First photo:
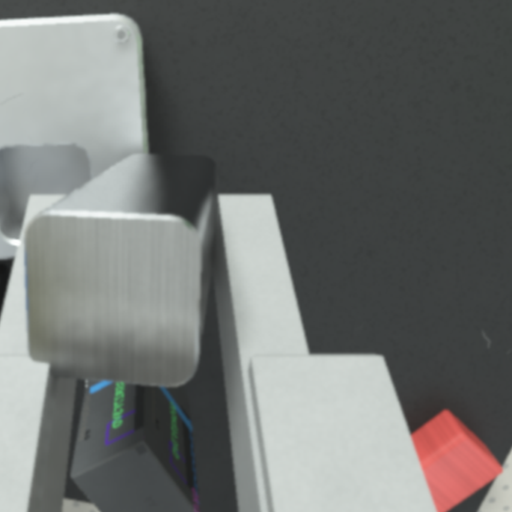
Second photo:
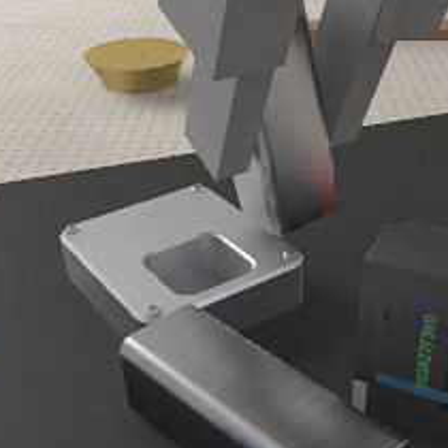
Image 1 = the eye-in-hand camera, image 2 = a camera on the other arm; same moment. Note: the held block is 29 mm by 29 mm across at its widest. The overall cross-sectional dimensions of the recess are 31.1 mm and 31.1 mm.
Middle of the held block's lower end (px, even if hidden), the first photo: (169, 202)
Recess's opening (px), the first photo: (42, 194)
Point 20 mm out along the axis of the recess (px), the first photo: (29, 217)
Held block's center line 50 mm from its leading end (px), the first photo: (141, 248)
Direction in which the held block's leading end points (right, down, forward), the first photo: [0.15, -0.19, 0.97]
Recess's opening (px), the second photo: (198, 262)
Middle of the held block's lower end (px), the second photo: (291, 210)
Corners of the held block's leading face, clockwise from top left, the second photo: (240, 214), (300, 185), (343, 205), (280, 238)
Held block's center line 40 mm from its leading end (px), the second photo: (267, 106)
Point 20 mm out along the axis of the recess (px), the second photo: (193, 212)
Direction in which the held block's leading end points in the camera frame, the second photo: [0.21, 0.79, 0.57]
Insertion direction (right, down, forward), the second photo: [0.01, 0.80, 0.61]
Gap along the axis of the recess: 8.1 mm
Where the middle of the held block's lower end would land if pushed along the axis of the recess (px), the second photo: (291, 229)
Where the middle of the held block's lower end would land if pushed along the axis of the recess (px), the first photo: (168, 193)

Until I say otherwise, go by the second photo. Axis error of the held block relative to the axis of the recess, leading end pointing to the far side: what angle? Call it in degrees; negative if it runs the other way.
-2

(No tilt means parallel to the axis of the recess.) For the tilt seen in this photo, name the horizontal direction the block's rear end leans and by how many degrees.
Left, 11°

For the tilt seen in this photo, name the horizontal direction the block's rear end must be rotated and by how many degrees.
Right, 11°

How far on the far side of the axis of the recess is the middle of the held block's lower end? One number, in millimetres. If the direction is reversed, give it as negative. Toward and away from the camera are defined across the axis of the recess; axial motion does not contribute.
20.2

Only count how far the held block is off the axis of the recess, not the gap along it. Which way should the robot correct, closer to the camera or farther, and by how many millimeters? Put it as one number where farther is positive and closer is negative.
-20.2 mm

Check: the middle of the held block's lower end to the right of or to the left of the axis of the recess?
Right

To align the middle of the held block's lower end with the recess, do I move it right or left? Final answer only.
Left
